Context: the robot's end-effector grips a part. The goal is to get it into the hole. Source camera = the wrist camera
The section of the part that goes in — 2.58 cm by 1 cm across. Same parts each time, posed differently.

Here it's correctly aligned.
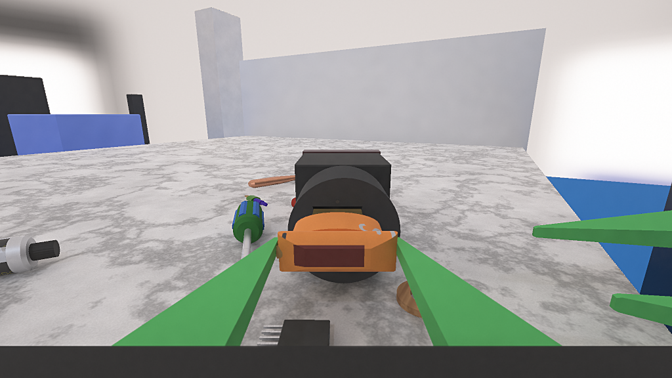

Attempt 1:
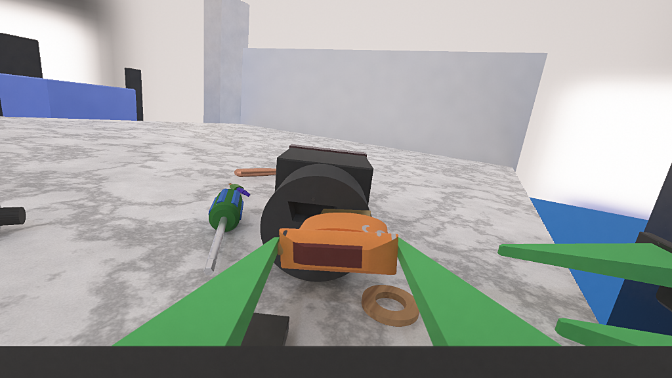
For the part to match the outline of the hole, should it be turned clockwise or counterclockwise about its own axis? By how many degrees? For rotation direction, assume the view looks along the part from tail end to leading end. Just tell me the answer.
clockwise, 7°
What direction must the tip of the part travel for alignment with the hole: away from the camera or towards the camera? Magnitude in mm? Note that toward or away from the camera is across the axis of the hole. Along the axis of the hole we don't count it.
towards, 0.4 mm
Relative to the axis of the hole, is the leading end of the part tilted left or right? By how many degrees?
right, 7°
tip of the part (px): (346, 217)
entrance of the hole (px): (311, 213)
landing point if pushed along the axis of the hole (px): (346, 216)
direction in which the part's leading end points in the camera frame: [0.12, -0.24, 0.96]

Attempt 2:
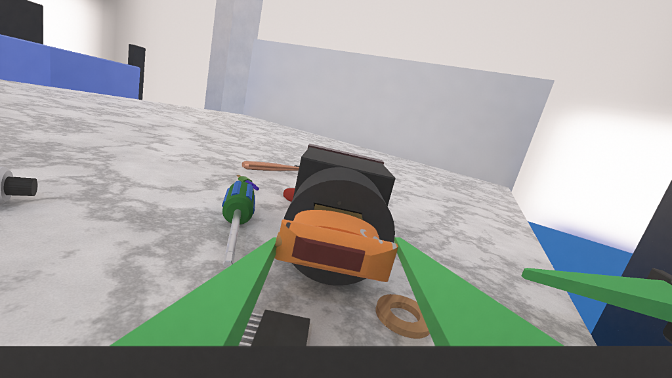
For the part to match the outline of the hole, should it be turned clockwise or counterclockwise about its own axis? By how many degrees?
0°
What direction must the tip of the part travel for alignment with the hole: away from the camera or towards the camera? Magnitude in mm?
away, 0.4 mm
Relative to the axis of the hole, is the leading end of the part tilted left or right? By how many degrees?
0°
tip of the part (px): (336, 217)
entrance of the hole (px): (335, 217)
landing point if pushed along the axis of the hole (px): (336, 216)
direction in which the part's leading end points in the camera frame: [0.00, -0.25, 0.97]

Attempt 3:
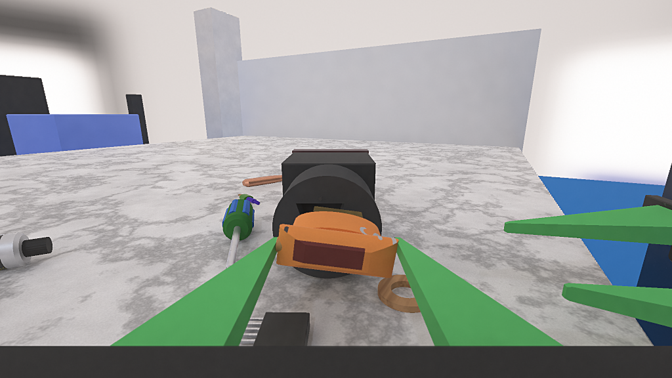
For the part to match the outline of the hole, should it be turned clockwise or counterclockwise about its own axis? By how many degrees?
counterclockwise, 8°
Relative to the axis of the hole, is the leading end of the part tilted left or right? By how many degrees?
0°
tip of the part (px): (336, 217)
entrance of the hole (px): (320, 213)
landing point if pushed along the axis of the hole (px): (336, 213)
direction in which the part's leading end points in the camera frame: [0.00, -0.25, 0.97]

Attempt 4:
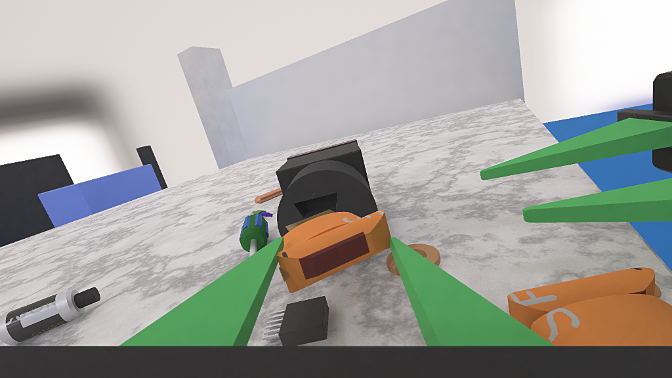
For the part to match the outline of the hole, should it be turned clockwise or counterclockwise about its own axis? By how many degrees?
clockwise, 1°
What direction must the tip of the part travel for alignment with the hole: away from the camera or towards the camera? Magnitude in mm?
towards, 3.9 mm
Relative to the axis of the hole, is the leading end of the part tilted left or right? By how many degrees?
left, 19°
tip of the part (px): (310, 225)
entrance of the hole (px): (317, 206)
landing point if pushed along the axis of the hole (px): (313, 211)
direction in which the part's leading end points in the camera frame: [-0.36, -0.13, 0.93]

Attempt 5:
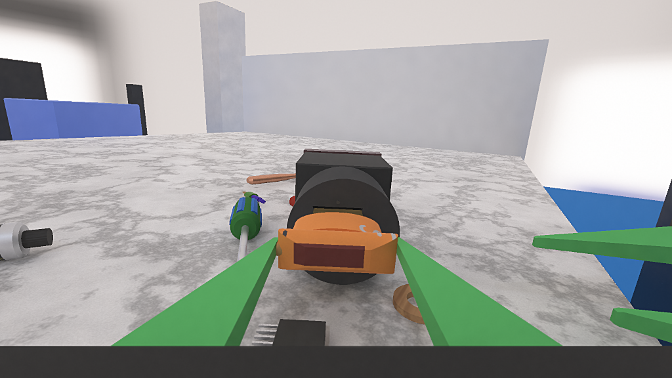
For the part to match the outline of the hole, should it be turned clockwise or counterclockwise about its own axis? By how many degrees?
0°
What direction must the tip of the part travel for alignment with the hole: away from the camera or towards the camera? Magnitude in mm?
0.0 mm
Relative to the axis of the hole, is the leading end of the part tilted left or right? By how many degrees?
0°
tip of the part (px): (337, 217)
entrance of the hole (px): (337, 216)
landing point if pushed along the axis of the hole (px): (337, 216)
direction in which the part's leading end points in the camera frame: [0.00, -0.25, 0.97]

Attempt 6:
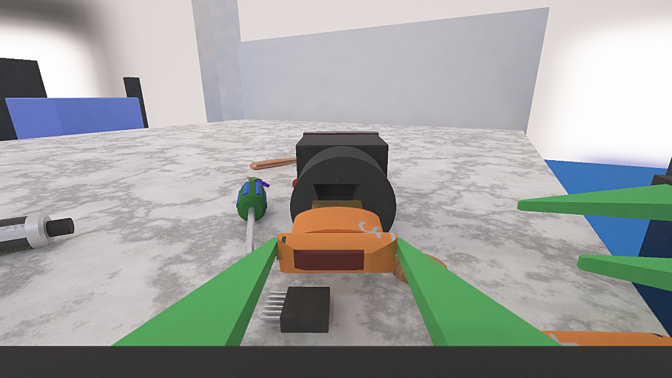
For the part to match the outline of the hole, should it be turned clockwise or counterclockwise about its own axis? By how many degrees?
0°
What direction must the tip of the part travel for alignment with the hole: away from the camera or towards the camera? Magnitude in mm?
towards, 3.7 mm
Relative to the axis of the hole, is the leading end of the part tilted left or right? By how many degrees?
0°
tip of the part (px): (336, 208)
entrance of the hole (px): (336, 193)
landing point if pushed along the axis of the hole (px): (336, 199)
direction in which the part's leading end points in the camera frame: [0.00, -0.39, 0.92]

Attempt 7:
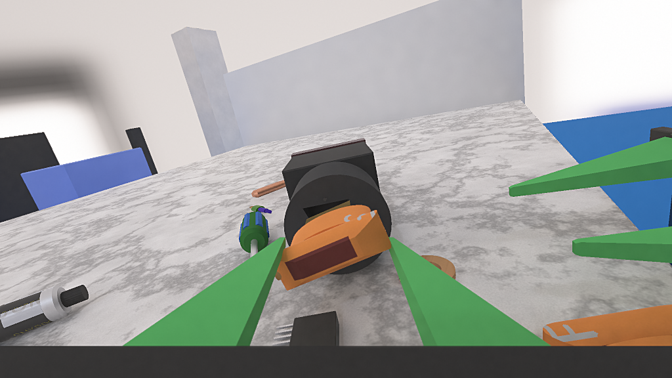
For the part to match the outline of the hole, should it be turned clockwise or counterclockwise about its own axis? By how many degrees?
clockwise, 13°
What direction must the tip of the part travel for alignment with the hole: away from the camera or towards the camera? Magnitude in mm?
away, 1.1 mm
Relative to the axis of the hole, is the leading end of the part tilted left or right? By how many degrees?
right, 1°
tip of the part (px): (331, 217)
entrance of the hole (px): (328, 212)
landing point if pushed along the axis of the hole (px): (331, 211)
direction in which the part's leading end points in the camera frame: [0.00, -0.25, 0.97]
